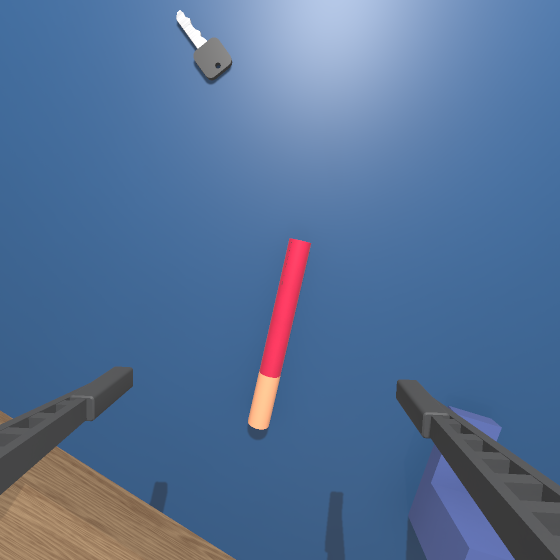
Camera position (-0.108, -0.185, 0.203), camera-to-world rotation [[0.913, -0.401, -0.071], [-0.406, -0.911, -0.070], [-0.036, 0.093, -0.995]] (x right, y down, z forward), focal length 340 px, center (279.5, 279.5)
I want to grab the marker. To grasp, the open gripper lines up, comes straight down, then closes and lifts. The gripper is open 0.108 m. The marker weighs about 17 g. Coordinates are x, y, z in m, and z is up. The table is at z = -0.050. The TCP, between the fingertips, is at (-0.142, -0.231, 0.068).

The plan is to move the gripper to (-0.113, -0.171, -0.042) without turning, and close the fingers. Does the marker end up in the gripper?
No.

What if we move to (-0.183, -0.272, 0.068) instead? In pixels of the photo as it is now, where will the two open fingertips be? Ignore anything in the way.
(90, 498) and (340, 513)

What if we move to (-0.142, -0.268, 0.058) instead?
(179, 442) and (421, 455)
